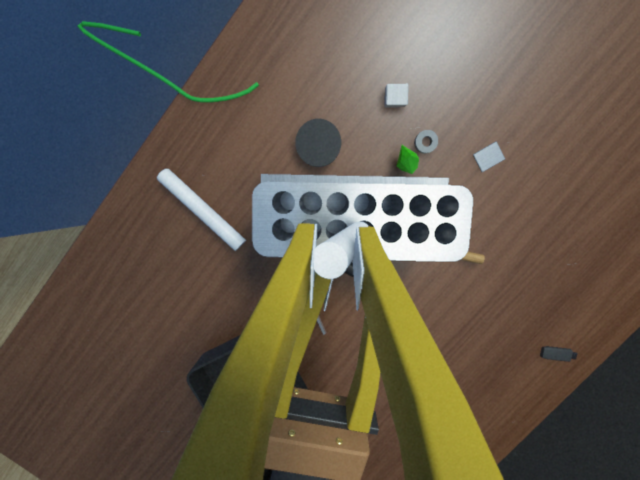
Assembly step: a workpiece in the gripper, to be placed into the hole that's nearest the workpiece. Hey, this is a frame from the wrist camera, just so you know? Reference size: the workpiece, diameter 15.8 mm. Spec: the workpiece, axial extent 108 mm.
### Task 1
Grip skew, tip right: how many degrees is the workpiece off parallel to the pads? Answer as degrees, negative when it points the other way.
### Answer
13

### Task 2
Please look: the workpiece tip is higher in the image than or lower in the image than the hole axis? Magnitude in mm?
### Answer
0.7 mm higher

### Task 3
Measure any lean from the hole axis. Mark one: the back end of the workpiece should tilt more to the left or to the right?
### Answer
right
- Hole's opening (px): (364, 231)
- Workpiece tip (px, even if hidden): (359, 232)
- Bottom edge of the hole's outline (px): (363, 242)
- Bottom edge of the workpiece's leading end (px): (359, 241)
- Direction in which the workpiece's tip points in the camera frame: [0.23, -0.13, 0.96]
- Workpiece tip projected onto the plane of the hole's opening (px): (358, 230)
